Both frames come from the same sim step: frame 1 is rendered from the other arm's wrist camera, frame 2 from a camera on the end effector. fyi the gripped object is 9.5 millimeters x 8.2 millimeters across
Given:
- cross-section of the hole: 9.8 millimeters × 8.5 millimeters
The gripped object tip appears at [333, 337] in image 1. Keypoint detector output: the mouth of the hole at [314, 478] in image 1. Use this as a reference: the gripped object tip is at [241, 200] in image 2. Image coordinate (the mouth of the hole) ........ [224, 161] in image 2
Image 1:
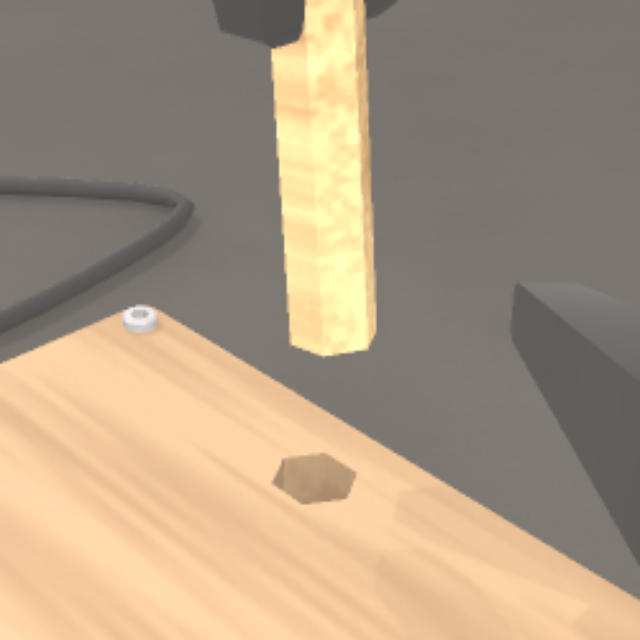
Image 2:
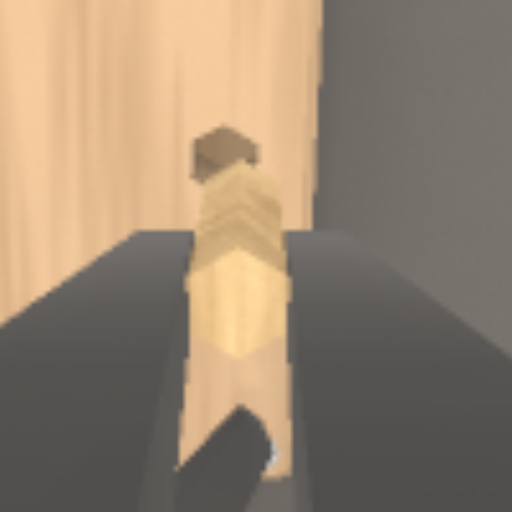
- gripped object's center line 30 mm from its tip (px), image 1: [319, 58]
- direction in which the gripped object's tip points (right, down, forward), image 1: [0.10, 0.91, 0.39]
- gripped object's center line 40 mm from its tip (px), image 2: [238, 286]
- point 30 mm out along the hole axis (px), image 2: [211, 245]
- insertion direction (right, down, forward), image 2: [0.02, -0.37, 0.93]
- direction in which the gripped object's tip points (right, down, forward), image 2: [0.00, -0.23, 0.97]
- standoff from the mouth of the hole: 17.0 mm
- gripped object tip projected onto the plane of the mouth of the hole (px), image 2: [245, 156]
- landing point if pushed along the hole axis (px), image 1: [327, 465]
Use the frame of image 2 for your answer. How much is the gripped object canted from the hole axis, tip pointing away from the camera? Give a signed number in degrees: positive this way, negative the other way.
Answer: 8
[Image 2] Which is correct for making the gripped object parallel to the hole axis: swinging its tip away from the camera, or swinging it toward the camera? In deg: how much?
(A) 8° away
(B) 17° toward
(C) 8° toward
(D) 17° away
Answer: C
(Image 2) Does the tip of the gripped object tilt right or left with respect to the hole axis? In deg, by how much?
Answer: 0°
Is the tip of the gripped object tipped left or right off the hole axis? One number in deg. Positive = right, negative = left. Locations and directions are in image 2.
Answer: 0
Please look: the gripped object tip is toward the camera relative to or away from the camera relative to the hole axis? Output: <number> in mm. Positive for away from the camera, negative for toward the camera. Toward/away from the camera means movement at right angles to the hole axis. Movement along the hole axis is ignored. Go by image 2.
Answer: -1.0
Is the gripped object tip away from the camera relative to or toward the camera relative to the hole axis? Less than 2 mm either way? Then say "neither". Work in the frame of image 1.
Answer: away
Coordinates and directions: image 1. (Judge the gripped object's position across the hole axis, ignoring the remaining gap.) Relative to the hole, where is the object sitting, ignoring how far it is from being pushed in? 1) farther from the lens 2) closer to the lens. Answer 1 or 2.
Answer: 1
